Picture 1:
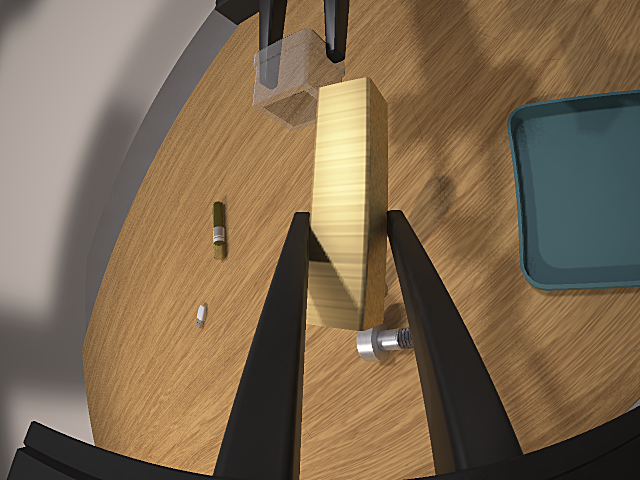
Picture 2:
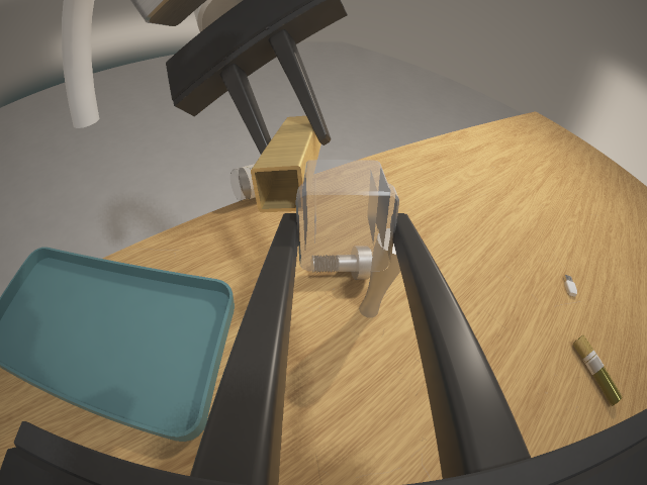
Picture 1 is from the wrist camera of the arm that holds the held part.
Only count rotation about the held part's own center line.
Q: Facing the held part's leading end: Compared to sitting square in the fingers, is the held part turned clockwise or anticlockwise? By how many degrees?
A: Clockwise, 27°
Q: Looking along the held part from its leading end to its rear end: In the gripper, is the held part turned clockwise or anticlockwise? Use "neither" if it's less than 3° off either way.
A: Clockwise
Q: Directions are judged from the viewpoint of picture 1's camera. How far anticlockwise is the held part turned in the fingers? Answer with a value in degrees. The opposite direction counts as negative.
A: 27
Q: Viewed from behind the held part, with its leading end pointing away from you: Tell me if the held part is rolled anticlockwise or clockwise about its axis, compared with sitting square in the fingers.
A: Anticlockwise
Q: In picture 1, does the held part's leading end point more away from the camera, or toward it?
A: Away
